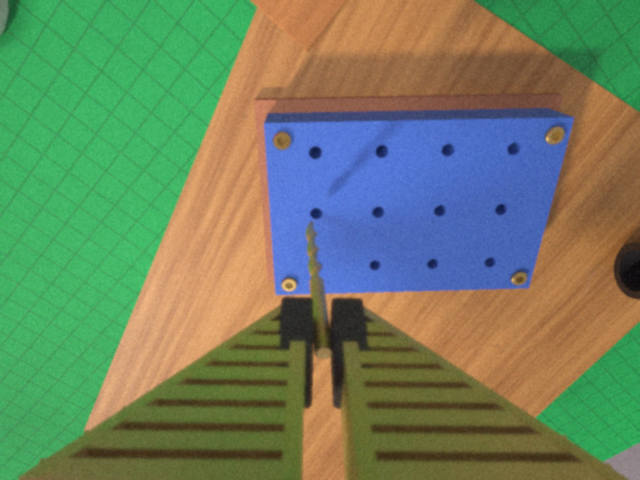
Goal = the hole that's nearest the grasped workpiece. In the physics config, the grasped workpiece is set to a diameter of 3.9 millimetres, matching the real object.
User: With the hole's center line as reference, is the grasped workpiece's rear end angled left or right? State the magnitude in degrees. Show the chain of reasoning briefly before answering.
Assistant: Leading end at (310, 225)
50 mm back along its center line: (320, 325)
If it were straight, that would be at (314, 323)
The difference has a component of 5.9 px right
At about 4.44 px/mm, that's 5.9 / 4.44 = 1.3 mm
Its rear end leans asin(1.3 / 50) = 1° that way, so its leading end points left
Answer: right, 1°
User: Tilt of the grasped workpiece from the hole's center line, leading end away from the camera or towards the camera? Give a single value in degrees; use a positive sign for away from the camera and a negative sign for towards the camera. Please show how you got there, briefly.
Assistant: If it were straight, the grasped workpiece would be seen about 26° from end-on
It's seen about 27° from end-on
Its rear end leans 27 - 26 = 1° away from the camera, so its leading end points towards the camera
Answer: -1
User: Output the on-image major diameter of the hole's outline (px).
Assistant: 13 px
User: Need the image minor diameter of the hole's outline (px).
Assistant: 11 px
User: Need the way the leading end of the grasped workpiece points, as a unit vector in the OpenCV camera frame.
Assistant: [-0.05, -0.46, 0.88]
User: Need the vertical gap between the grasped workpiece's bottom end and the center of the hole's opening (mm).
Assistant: 9.4 mm
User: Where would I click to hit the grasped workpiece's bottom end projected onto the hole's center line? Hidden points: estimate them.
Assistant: (317, 225)
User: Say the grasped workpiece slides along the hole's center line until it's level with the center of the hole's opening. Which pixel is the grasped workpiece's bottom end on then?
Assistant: (310, 214)
